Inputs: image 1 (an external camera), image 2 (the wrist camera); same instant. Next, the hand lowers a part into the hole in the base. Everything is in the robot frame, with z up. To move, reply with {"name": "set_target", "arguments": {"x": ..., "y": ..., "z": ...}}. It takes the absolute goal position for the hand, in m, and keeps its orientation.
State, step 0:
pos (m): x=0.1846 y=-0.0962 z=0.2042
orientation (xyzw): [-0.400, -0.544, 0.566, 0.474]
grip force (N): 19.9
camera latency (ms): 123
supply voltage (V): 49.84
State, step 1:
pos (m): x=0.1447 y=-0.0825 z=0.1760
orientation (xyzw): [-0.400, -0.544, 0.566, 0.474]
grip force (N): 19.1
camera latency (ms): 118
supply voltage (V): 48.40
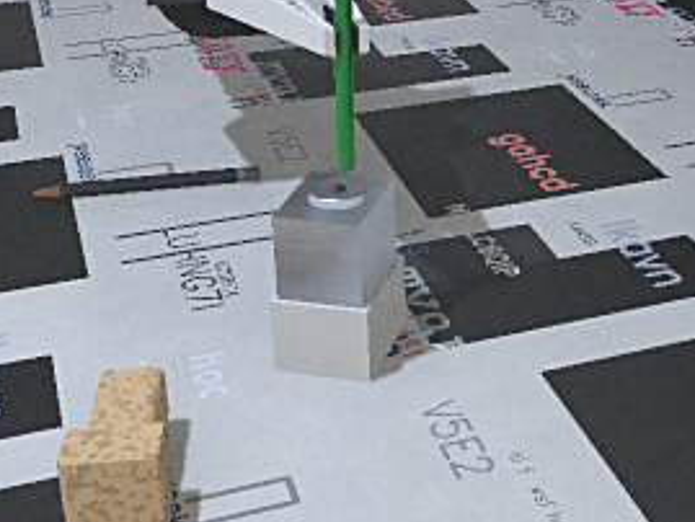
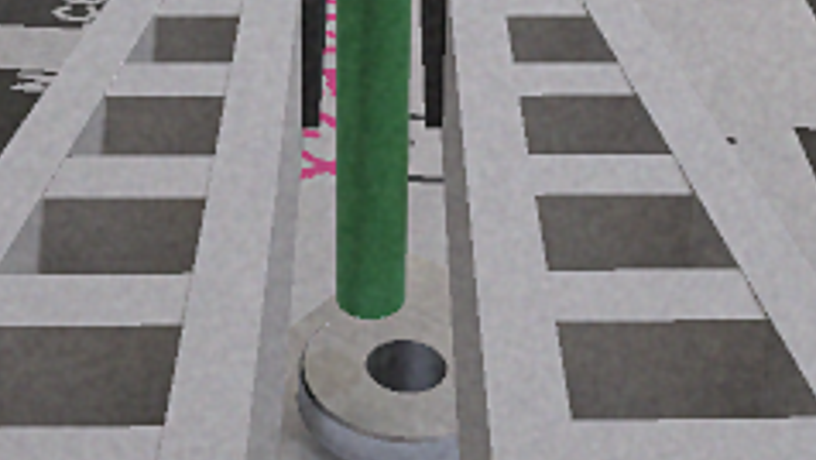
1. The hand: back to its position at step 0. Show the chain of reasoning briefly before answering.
Now at x=0.1447 y=-0.0825 z=0.1760
Move by x=0.0399 y=-0.0137 z=0.0282
x: 0.1447 + 0.0399 = 0.1846
y: -0.0825 - 0.0137 = -0.0962
z: 0.1760 + 0.0282 = 0.2042
=> {"name": "set_target", "arguments": {"x": 0.1846, "y": -0.0962, "z": 0.2042}}
